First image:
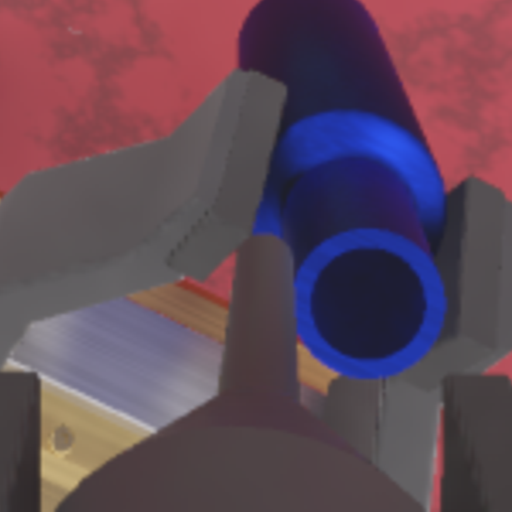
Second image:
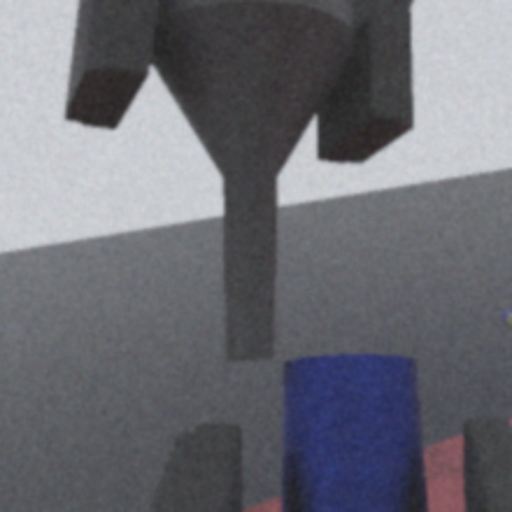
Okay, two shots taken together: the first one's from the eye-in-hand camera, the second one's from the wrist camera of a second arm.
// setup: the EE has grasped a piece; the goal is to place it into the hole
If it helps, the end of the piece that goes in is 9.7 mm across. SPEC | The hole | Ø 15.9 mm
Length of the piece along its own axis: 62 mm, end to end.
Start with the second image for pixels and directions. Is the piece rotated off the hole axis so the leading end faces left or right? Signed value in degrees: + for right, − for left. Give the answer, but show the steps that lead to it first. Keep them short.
Leading end at (249, 360)
50 mm back along its center line: (250, 59)
If it were straight, that would be at (261, 69)
The difference has a component of 9.7 px left
At about 5.18 px/mm, that's 9.7 / 5.18 = 1.9 mm
Its rear end leans asin(1.9 / 50) = 2° that way, so its leading end points right
=> 2
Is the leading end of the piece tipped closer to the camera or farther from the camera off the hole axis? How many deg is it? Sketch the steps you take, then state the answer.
Leading end at (249, 360)
50 mm back along its center line: (250, 59)
If it were straight, that would be at (261, 69)
The difference has a component of 11.2 px closer to the camera
At about 2.38 px/mm, that's 11.2 / 2.38 = 4.7 mm
Its rear end leans asin(4.7 / 50) = 5° that way, so its leading end points farther from the camera
=> 5° farther
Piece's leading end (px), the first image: (264, 259)
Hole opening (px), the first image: (368, 303)
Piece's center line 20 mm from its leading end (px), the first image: (259, 368)
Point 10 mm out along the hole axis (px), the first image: (379, 351)
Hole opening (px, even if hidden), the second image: (349, 362)
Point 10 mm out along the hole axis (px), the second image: (347, 292)
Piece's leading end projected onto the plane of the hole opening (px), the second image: (249, 364)
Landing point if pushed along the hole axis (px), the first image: (264, 257)
